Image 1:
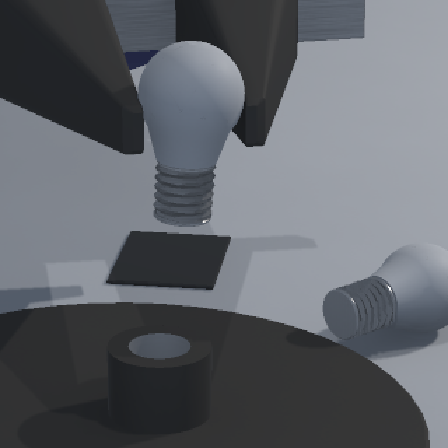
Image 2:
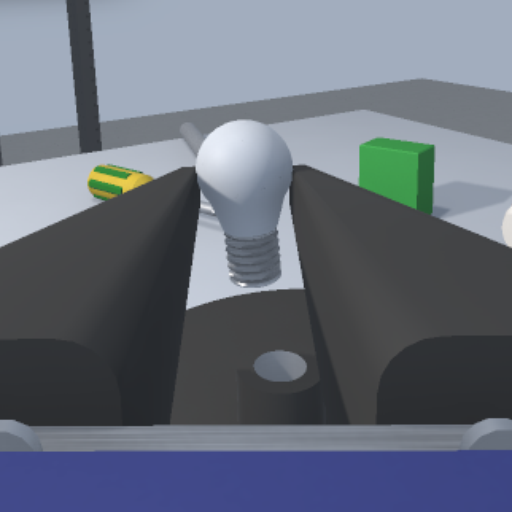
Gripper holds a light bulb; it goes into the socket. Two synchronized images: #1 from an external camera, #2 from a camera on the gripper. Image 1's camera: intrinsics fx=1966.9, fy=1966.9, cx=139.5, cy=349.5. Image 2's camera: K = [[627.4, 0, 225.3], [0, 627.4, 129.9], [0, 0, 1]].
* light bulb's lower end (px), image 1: (182, 217)
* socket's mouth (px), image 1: (159, 345)
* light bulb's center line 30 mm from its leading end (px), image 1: (192, 69)
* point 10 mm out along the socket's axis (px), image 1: (159, 300)
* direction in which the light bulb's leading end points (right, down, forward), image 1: [-0.06, 0.92, 0.40]
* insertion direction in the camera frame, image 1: [0.01, 0.91, 0.41]
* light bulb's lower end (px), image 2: (255, 276)
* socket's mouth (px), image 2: (280, 365)
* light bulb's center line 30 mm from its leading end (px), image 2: (241, 146)
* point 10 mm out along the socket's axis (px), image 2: (279, 327)
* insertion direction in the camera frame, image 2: [0.04, 0.97, 0.23]
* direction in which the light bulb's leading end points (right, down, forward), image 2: [0.11, 0.97, 0.23]
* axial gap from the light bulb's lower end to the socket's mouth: 25 mm
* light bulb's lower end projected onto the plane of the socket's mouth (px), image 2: (258, 377)
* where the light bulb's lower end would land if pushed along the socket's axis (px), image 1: (181, 335)
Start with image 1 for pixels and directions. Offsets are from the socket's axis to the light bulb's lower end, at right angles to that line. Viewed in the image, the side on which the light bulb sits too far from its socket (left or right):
Right
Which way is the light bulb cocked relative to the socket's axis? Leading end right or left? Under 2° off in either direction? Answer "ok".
left
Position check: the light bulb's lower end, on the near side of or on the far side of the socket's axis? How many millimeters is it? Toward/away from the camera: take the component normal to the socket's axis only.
far side, 5 mm
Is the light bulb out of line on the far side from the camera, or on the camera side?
On the far side from the camera, 5 mm.
